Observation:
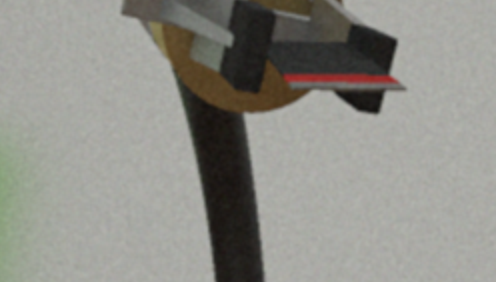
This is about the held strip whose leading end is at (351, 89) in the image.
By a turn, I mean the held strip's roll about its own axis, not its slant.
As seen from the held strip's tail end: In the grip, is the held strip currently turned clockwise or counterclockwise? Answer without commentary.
Clockwise

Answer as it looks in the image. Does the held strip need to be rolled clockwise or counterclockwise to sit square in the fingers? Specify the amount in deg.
Clockwise, 10°

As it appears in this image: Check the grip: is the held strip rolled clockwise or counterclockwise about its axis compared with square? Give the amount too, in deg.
Counterclockwise, 10°

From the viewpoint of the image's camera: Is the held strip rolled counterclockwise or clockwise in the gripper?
Counterclockwise
